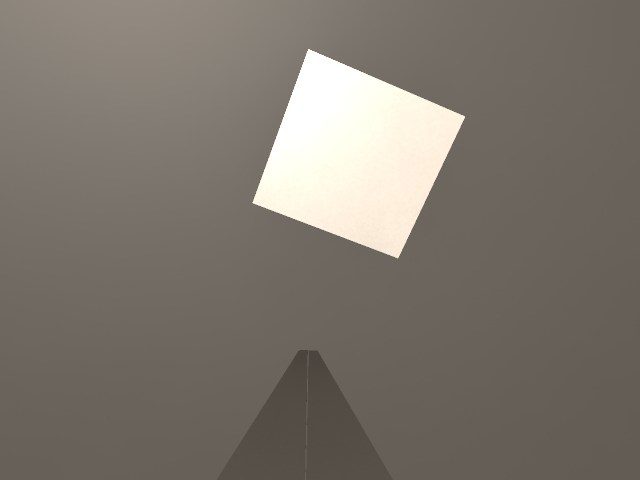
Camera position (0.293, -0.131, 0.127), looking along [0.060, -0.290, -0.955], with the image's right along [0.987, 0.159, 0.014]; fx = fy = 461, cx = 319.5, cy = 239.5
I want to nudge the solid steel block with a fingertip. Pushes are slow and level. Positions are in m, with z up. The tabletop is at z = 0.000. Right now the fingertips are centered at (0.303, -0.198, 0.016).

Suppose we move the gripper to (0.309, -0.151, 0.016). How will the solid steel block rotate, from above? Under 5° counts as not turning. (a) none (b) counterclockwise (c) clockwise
b

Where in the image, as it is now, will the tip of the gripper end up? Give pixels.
(363, 193)

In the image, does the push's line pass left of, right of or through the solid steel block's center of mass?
Right of it
